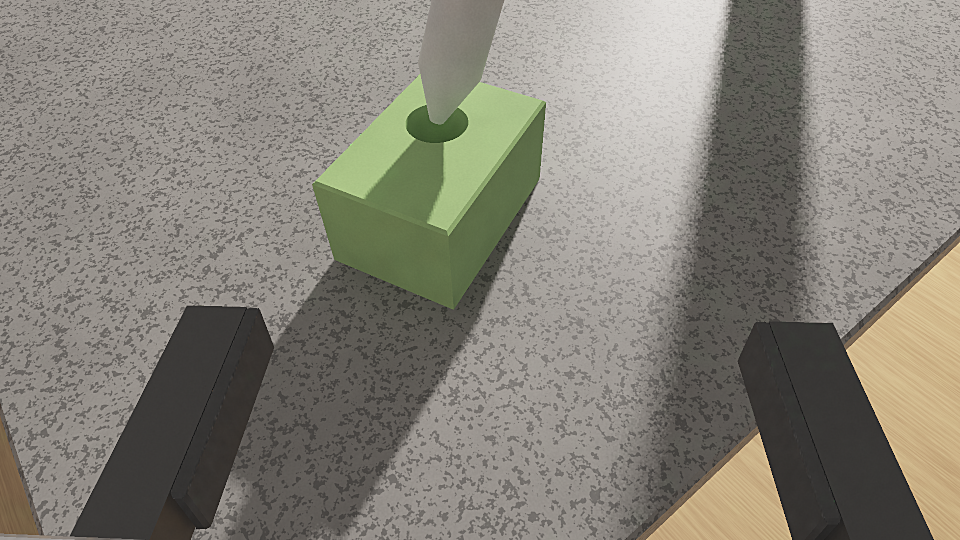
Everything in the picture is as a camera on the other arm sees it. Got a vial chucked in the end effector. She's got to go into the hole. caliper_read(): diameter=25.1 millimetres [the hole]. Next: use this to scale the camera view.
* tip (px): (436, 120)
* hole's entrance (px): (436, 122)
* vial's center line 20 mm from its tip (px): (448, 74)
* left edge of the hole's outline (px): (405, 124)
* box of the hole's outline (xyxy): [405, 103, 468, 143]
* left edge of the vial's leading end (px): (429, 118)
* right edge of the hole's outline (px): (468, 120)
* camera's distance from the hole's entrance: 25.7 cm
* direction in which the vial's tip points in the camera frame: [-0.27, 0.71, 0.66]
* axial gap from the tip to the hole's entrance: 1.1 mm
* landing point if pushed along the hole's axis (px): (437, 122)
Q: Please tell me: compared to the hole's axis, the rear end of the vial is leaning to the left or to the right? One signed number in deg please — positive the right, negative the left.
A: 16.6
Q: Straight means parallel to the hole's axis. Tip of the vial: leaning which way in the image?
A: Left
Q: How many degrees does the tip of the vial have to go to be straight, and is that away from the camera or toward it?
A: 6.6°, away from the camera
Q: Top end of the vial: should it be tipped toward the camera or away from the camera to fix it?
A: toward
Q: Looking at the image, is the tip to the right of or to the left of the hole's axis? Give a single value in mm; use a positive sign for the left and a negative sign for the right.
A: -0.1
